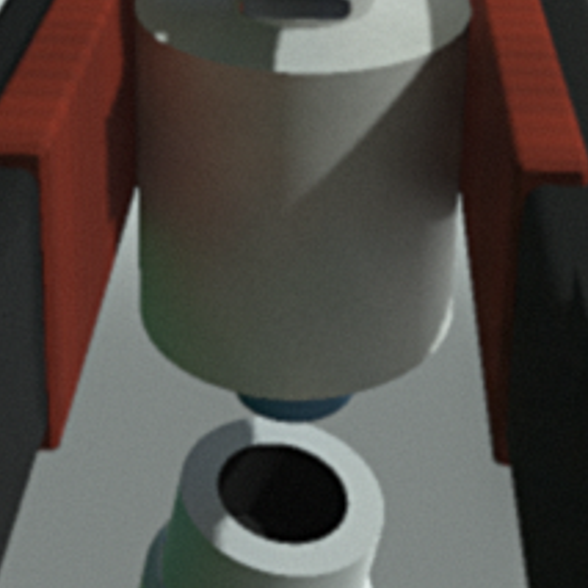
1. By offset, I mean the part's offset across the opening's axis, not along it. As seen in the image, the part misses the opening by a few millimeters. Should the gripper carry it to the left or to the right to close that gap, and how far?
To the right, 1.5 mm

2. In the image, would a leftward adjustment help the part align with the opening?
No

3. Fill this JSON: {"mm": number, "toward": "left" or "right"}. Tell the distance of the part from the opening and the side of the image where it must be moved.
{"mm": 1.5, "toward": "right"}

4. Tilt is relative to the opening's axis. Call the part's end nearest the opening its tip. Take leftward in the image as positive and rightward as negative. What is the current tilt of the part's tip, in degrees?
-11°

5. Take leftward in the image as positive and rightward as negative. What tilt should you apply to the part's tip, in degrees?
11°

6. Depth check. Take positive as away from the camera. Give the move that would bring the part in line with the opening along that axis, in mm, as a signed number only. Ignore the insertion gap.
-1.7

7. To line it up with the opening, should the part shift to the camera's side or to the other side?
the camera's side

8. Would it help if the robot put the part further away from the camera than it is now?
No
